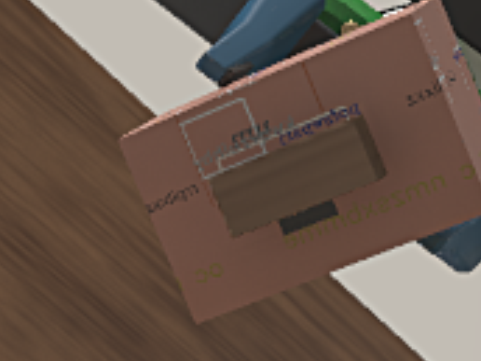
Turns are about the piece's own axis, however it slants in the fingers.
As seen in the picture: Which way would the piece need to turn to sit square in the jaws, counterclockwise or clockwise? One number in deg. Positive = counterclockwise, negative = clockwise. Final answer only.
29

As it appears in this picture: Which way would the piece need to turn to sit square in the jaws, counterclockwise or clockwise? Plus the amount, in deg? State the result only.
Counterclockwise, 29°

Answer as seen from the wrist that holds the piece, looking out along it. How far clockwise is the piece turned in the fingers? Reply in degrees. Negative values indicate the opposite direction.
-29

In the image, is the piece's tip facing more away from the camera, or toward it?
Toward
